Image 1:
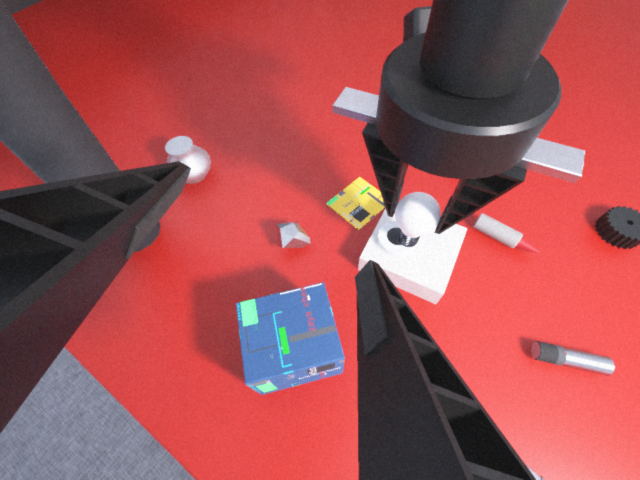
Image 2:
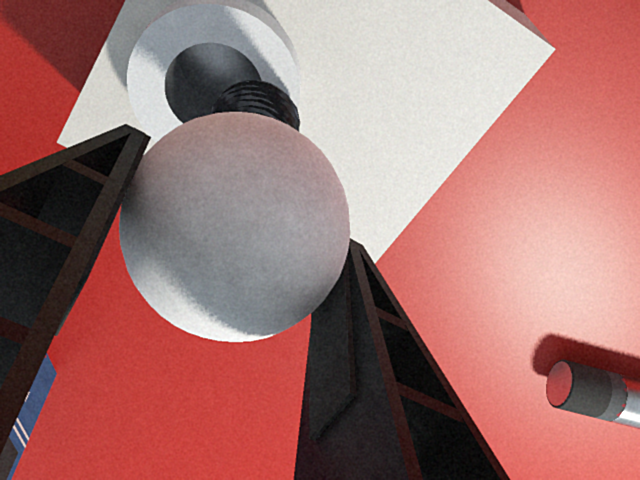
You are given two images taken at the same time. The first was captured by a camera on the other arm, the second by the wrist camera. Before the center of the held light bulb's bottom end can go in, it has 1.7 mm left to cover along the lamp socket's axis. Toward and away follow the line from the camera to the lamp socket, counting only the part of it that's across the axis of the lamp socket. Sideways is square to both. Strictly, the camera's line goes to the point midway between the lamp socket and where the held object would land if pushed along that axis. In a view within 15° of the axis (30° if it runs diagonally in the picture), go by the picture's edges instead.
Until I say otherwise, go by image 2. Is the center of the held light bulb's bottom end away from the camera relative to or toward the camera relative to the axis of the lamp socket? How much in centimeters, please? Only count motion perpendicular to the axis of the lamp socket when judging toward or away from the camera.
away, 0.27 cm
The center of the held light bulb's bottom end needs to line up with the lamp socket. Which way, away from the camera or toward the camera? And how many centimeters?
toward, 0.27 cm
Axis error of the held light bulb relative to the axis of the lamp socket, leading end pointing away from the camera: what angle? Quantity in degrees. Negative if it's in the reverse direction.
-1
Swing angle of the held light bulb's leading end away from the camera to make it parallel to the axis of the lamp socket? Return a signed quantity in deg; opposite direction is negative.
1
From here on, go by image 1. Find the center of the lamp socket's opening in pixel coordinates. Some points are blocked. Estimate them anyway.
(397, 236)
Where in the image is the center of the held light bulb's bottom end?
(408, 239)
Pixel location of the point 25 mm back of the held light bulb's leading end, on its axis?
(414, 223)
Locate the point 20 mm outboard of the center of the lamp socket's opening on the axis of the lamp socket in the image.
(401, 223)
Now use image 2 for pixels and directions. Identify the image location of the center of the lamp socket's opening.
(214, 91)
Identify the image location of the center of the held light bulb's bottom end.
(255, 120)
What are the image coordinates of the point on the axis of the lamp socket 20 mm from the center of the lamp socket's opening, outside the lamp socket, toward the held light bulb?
(199, 137)
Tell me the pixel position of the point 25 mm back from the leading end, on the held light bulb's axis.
(244, 185)
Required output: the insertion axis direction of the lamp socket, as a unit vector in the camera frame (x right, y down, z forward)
[0.00, -0.55, 0.84]
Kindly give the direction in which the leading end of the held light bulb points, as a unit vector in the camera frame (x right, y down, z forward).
[0.00, -0.56, 0.83]
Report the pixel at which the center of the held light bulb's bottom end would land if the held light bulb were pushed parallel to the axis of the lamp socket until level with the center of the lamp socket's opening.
(256, 116)
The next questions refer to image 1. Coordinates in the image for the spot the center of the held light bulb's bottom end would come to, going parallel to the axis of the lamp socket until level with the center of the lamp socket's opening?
(407, 240)
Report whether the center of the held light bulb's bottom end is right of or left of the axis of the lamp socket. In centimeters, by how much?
right, 0.91 cm
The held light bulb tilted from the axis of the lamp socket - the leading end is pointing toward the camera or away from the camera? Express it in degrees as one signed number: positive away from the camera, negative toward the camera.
1
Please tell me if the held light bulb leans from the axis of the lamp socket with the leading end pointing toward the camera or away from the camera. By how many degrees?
away, 1 deg
